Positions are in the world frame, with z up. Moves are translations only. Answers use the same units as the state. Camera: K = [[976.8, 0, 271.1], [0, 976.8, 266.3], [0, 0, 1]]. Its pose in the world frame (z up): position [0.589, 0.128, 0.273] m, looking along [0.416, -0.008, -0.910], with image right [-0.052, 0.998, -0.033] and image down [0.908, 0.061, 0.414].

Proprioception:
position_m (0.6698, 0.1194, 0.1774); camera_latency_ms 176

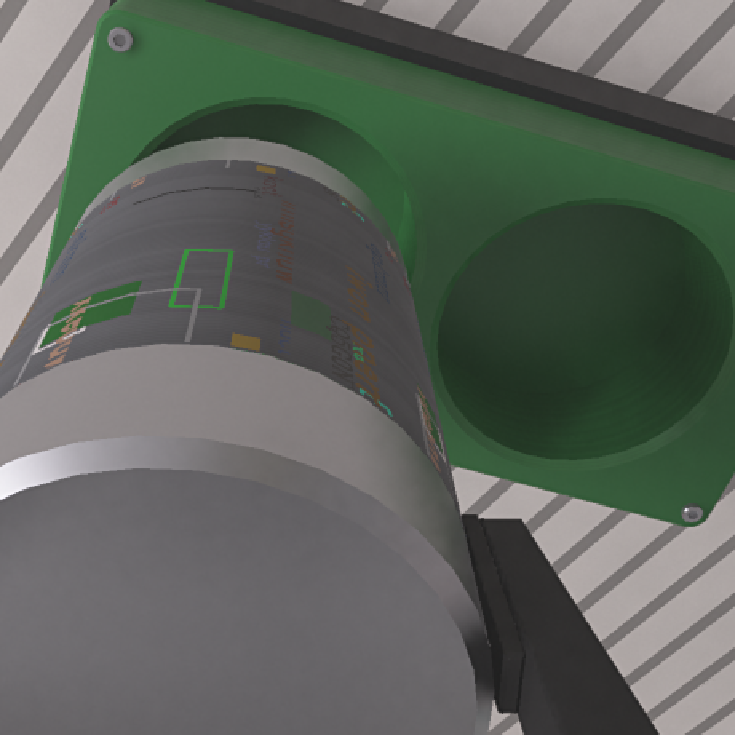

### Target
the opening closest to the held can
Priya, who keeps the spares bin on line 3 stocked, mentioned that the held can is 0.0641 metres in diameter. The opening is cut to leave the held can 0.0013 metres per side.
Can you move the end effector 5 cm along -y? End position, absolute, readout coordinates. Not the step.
(0.6698, 0.0694, 0.1774)
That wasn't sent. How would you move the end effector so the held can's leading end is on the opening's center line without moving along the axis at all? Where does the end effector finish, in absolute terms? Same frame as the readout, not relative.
(0.6752, 0.1241, 0.1774)
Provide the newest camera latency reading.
176 ms
